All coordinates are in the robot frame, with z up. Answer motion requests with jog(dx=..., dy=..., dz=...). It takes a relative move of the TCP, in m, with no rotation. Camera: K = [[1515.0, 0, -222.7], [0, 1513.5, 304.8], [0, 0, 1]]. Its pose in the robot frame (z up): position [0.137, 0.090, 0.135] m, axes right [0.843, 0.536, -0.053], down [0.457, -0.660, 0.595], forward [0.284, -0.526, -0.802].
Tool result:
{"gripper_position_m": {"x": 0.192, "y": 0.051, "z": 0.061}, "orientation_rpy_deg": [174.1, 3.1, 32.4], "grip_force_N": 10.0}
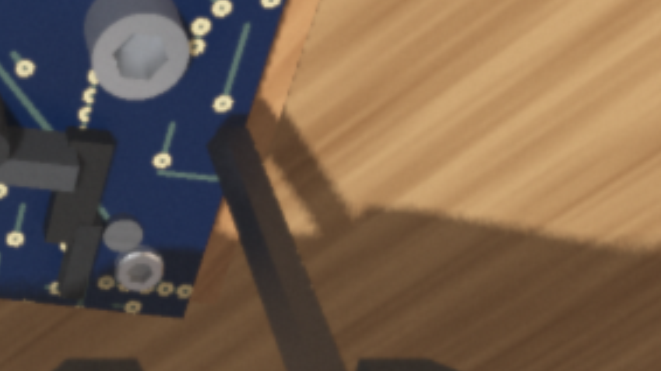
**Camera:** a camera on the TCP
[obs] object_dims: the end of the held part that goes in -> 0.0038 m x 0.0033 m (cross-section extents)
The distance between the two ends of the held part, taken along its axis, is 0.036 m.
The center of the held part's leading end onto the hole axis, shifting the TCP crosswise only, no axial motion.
jog(dx=-0.009, dy=0.001, dz=0.000)
